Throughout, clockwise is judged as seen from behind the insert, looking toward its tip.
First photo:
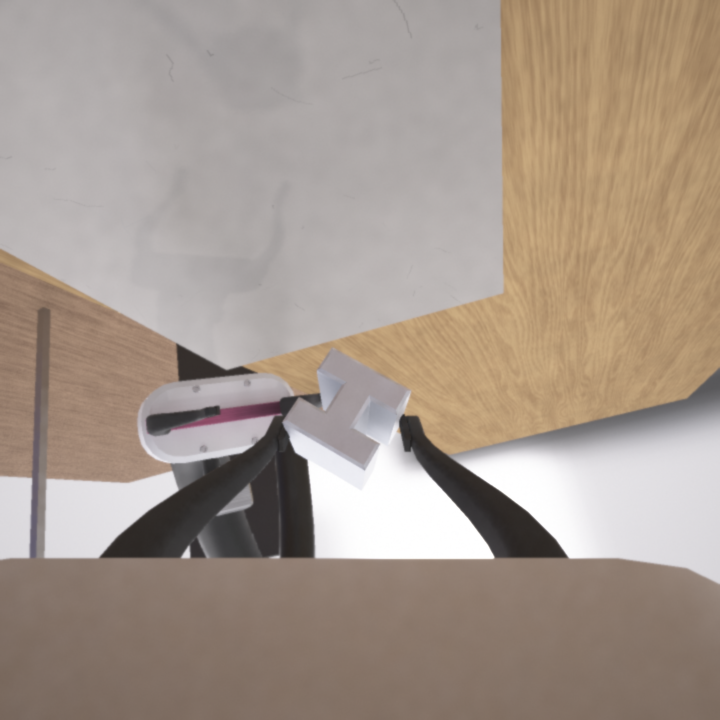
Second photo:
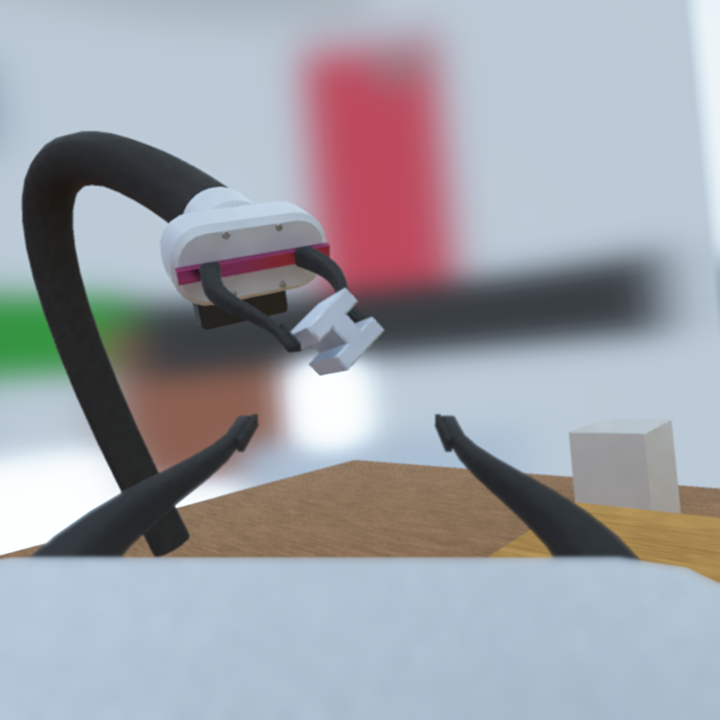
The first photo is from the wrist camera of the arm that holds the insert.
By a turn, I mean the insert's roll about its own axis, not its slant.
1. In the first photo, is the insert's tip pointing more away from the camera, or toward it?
away

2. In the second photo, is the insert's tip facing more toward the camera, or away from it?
toward

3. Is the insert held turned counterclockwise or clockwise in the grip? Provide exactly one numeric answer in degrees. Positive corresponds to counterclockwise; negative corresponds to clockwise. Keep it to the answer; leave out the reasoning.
-30
